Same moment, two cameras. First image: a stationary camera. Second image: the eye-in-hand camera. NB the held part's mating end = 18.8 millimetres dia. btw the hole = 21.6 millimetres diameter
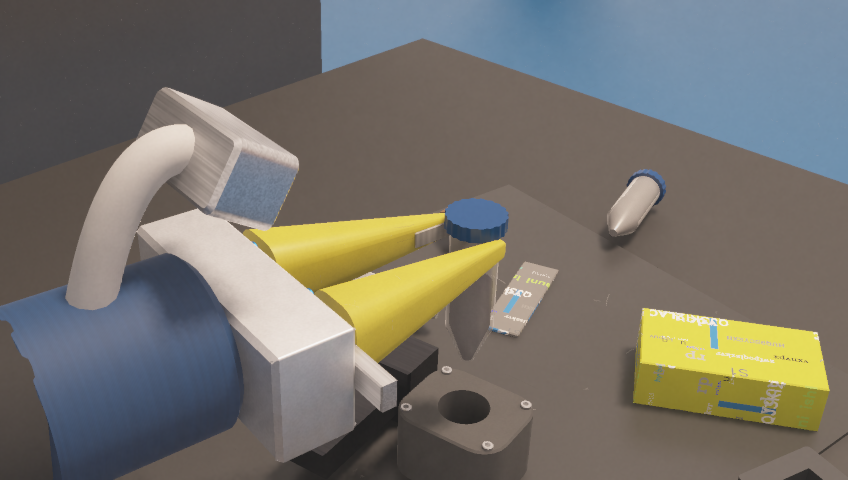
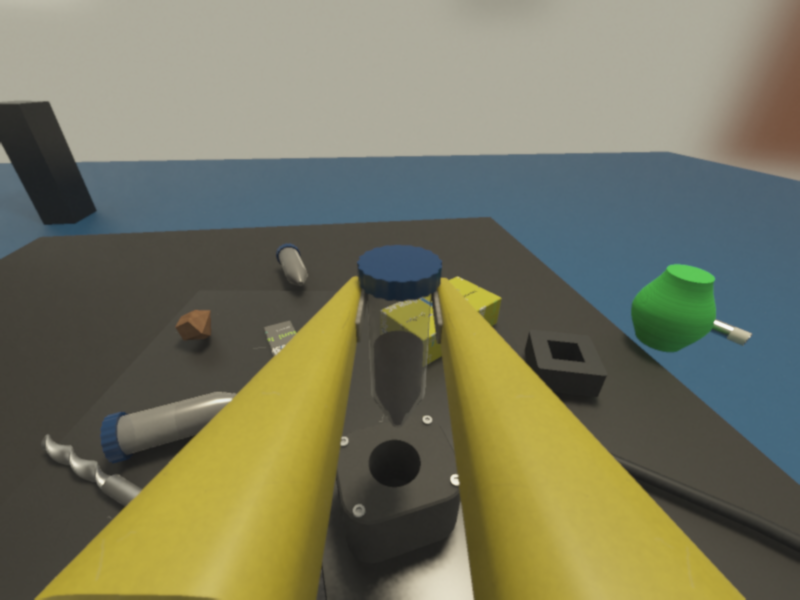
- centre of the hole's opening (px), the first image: [464, 406]
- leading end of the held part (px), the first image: [466, 359]
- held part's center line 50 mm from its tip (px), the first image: [474, 251]
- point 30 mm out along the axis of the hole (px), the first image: [468, 347]
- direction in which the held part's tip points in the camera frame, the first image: [-0.03, 0.86, 0.51]
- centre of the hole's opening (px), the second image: [394, 462]
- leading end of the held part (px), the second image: [397, 422]
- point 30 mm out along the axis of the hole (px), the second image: [395, 411]
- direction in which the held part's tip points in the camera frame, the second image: [-0.01, 0.85, 0.53]
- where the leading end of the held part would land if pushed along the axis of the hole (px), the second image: [396, 464]
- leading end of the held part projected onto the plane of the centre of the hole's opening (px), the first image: [463, 409]
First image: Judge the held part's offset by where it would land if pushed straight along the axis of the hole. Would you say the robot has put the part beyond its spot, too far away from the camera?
No
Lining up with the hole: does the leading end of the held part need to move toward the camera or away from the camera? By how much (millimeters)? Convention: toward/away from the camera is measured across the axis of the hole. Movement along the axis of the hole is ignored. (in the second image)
away, 1.1 mm
